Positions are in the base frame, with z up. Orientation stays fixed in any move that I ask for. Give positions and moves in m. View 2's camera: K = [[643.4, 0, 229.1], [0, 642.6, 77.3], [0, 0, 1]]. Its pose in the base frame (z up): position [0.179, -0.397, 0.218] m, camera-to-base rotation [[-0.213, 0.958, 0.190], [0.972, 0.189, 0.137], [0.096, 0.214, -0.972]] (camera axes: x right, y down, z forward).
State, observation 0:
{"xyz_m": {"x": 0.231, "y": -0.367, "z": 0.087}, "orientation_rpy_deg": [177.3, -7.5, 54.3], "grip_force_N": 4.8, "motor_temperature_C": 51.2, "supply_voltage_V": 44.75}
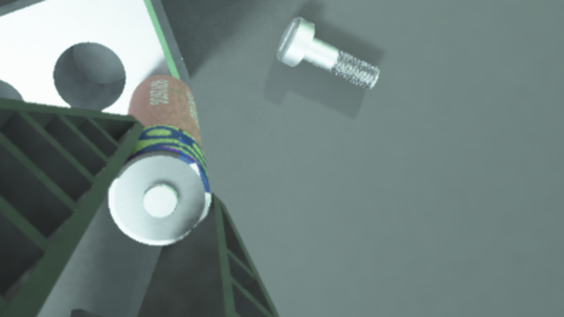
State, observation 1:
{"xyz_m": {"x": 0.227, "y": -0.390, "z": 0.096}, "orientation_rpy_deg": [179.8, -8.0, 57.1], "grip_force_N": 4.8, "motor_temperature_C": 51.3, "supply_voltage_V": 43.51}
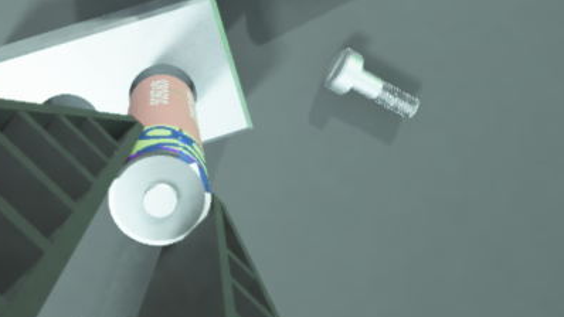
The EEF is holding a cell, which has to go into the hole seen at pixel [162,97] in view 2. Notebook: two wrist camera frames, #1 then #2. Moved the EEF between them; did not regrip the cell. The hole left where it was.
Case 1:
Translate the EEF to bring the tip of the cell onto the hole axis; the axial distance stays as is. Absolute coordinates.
{"x": 0.227, "y": -0.390, "z": 0.096}
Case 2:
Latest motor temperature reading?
51.3 C
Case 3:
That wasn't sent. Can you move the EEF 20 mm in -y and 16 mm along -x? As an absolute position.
{"x": 0.211, "y": -0.410, "z": 0.096}
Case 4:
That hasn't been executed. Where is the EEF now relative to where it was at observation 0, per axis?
{"x": -0.004, "y": -0.023, "z": 0.009}
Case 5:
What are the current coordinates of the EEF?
{"x": 0.227, "y": -0.390, "z": 0.096}
